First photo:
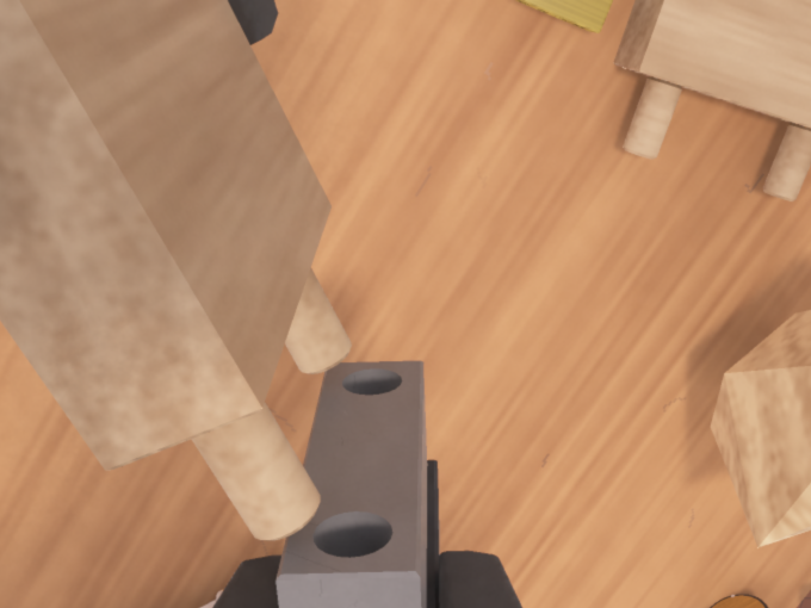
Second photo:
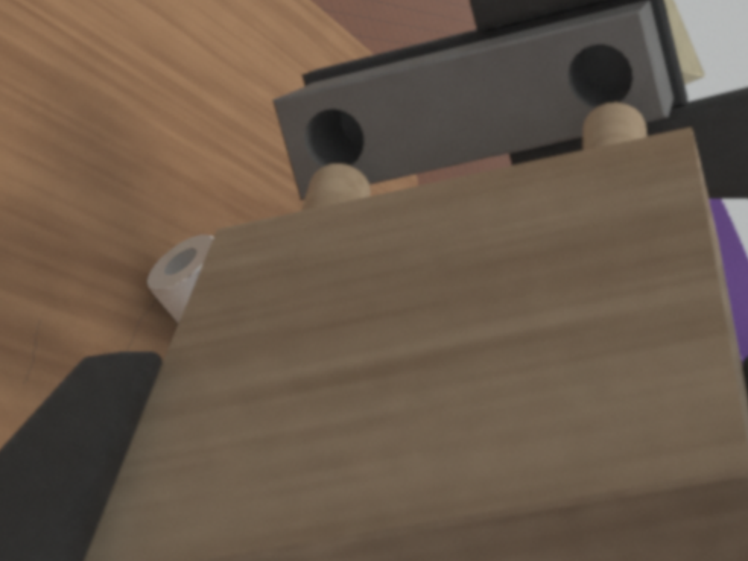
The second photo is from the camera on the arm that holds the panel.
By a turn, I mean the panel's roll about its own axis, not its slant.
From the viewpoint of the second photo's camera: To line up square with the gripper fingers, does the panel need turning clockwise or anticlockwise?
clockwise
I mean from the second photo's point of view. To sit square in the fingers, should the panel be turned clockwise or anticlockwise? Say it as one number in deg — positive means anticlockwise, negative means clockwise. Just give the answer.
-15
